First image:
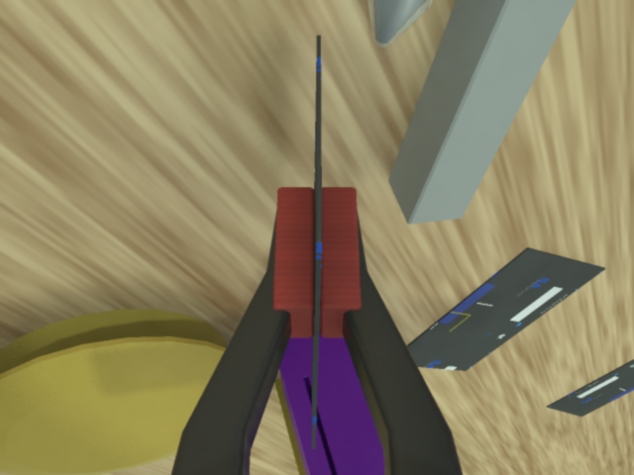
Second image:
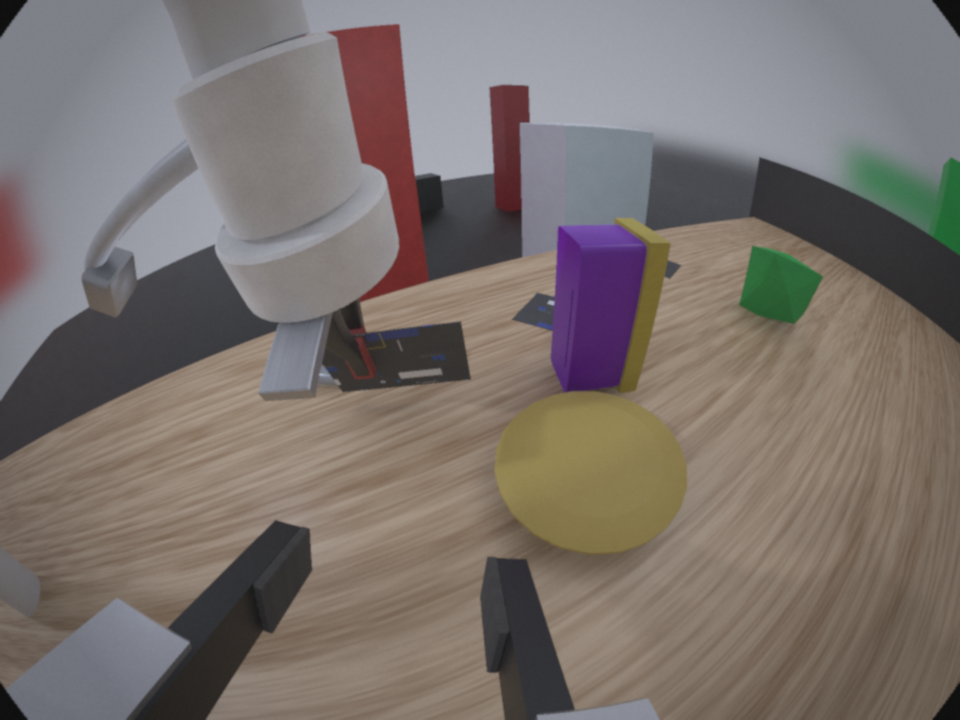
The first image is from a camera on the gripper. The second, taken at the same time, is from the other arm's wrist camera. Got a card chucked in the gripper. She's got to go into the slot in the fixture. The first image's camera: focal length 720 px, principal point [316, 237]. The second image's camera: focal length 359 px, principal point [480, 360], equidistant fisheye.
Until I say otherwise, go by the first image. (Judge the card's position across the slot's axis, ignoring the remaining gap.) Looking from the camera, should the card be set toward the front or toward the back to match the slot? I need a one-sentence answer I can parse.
It should be set toward the front.
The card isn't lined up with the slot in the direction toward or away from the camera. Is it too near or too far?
Too far
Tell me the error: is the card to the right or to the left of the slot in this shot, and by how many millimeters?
To the left, 1.5 millimeters
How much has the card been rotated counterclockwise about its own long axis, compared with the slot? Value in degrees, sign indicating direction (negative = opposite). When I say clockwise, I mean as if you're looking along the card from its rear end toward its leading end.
-16
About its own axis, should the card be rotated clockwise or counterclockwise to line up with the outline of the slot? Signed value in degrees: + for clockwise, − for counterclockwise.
-16
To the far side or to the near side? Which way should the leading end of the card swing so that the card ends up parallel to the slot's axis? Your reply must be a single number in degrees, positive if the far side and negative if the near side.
3
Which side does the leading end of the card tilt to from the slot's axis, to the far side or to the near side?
near side
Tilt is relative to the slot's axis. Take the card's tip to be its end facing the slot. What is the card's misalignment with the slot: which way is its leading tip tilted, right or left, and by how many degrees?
Left, 3 degrees
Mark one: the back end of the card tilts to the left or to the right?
right
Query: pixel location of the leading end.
[313, 354]
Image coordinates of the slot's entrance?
[326, 448]
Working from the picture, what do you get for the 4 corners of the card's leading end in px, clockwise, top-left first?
[312, 278], [315, 278], [315, 443], [311, 443]
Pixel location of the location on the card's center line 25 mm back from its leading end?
[315, 305]
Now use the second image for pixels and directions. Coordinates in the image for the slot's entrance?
[568, 332]
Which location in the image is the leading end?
[466, 353]
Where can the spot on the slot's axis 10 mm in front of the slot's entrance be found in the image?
[552, 334]
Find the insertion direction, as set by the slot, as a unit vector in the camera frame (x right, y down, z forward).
[0.99, -0.12, 0.06]
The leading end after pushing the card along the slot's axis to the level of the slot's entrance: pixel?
[568, 341]
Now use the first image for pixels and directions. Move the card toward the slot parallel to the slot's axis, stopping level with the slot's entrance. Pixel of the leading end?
[321, 431]
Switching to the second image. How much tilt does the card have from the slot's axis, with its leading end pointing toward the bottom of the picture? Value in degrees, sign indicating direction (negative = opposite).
1
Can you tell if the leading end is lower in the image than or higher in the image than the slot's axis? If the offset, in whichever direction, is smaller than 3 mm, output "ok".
lower
